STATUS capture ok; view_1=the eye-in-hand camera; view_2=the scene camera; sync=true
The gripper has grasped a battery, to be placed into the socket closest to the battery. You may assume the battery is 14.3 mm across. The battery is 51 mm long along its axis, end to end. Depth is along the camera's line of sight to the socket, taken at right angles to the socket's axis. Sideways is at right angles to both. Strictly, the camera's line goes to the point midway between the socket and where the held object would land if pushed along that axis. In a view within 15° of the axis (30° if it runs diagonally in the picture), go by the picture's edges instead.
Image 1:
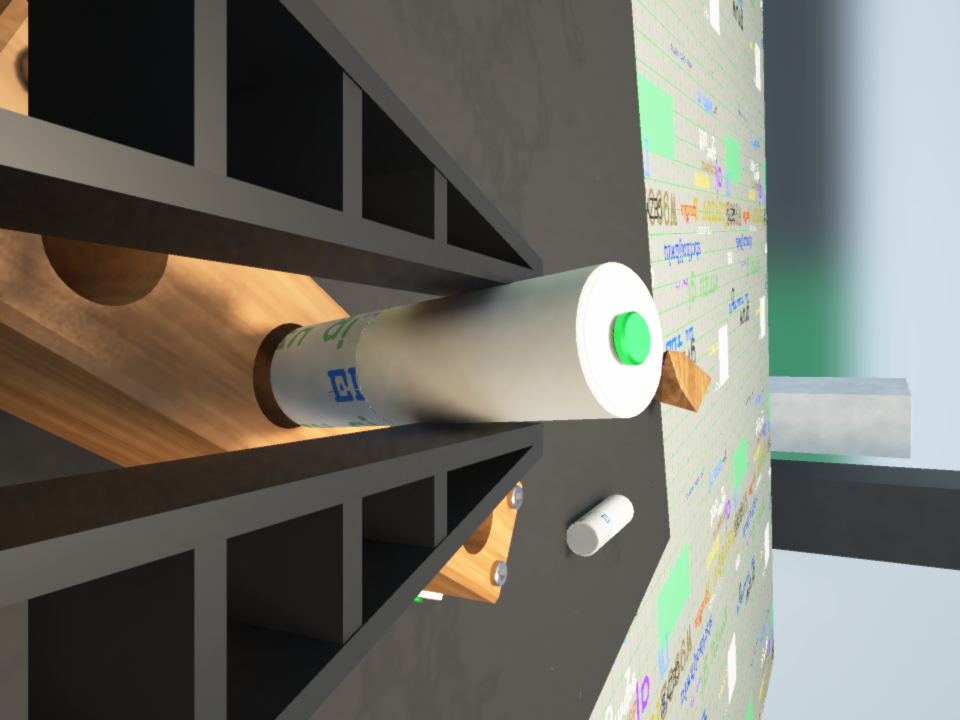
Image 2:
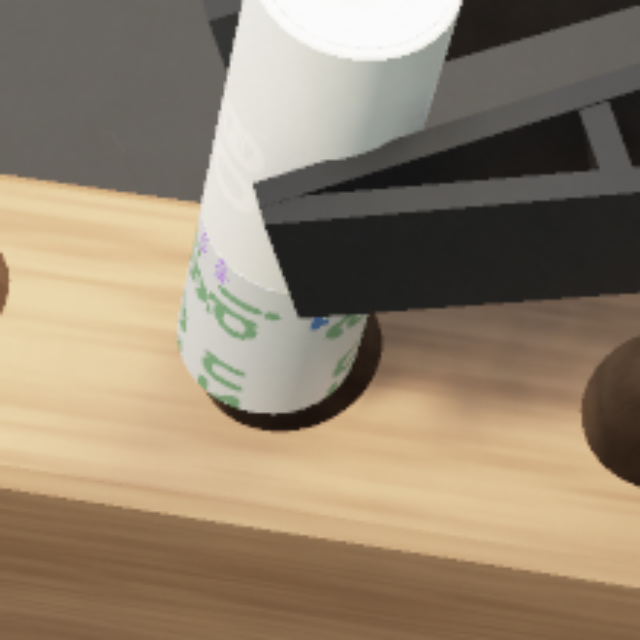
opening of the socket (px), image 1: (291, 375)
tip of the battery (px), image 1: (314, 376)
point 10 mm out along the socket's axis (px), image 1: (349, 376)
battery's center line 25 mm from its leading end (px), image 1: (438, 361)
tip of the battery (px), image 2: (267, 336)
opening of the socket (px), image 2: (290, 351)
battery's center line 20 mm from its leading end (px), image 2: (300, 204)
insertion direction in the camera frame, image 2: [0.01, 0.60, 0.80]
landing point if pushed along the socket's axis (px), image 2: (273, 354)
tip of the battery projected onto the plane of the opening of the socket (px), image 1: (298, 376)
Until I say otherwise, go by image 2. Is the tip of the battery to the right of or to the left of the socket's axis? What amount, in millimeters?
1.4 mm left
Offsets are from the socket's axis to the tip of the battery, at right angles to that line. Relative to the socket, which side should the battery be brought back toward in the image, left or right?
Right
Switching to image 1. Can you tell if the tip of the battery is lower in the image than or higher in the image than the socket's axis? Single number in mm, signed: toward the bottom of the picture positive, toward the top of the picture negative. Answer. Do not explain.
0.1
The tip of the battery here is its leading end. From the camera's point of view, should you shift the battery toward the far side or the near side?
The near side
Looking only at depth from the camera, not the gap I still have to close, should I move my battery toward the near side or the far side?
Toward the near side.
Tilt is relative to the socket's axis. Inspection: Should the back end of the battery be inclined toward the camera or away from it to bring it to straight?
The back end should be inclined 15.8° away from the camera.
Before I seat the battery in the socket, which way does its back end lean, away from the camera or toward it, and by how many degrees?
Toward the camera, by 15.8 degrees.
